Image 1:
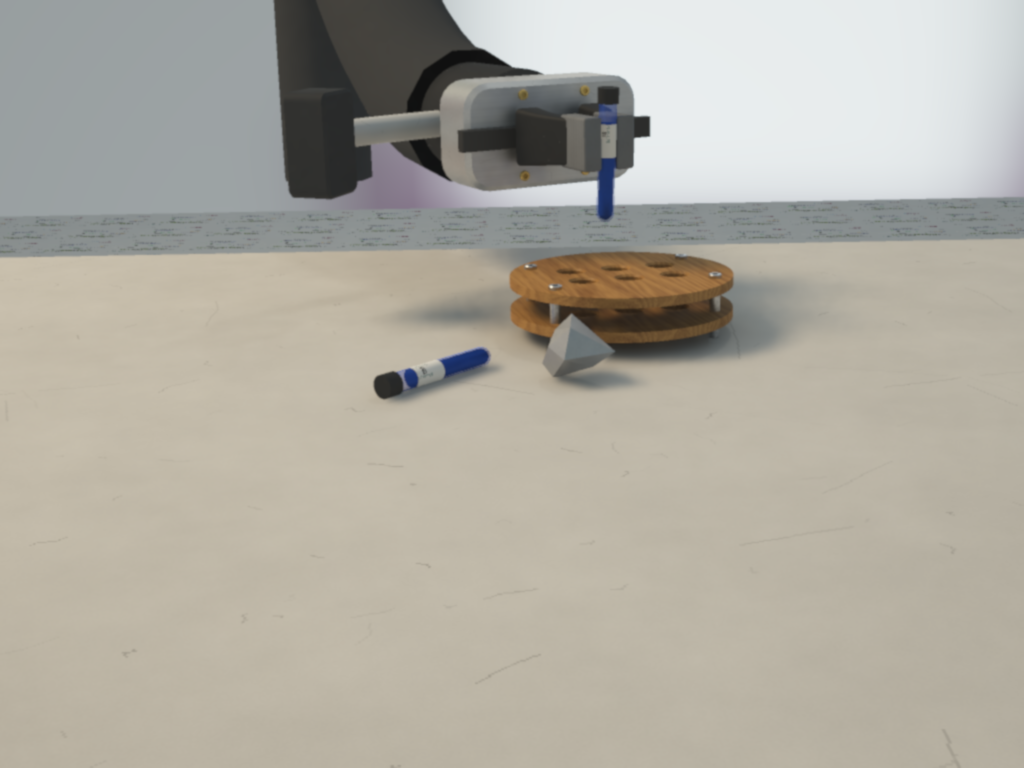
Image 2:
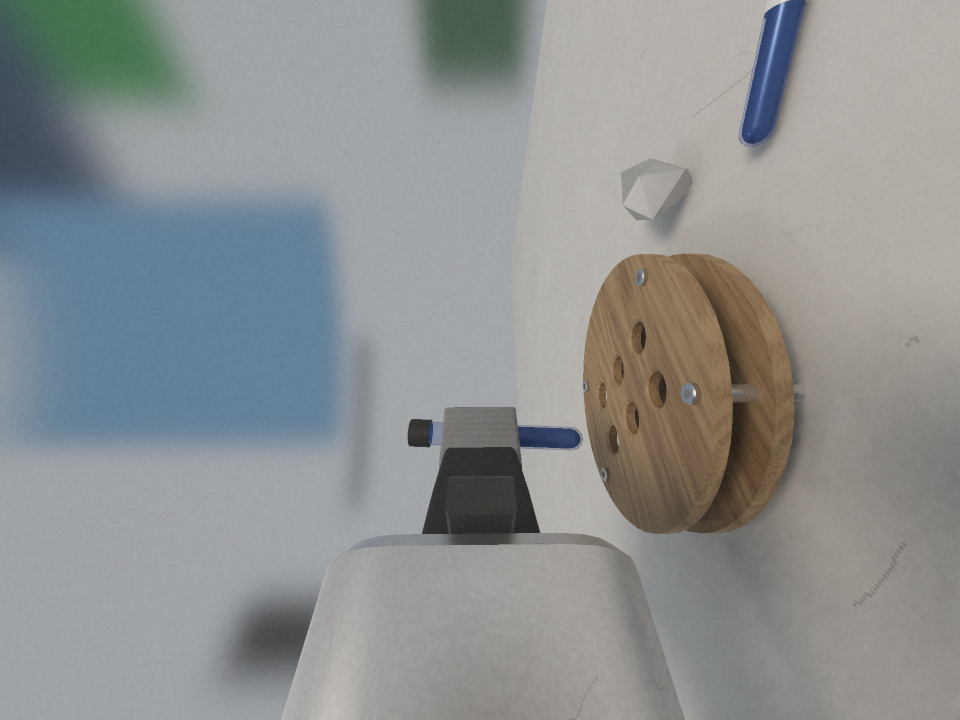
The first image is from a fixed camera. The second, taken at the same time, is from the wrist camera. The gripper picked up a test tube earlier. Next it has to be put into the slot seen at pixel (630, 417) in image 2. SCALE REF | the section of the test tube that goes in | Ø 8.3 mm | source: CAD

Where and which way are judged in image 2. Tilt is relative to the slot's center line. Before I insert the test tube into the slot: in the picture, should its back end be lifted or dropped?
Dropped
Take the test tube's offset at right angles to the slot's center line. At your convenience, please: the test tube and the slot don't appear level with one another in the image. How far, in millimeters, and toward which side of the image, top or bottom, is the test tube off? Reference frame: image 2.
Toward the bottom, 7.4 mm
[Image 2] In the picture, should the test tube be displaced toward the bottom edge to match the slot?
No
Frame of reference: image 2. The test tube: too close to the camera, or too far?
Too close
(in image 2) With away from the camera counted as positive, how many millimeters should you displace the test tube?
5.8 mm
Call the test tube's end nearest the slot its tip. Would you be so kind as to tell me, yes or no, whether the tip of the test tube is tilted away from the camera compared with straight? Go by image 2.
No
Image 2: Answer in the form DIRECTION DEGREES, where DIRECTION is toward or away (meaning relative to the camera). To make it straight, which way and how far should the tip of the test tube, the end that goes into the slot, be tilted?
away 2
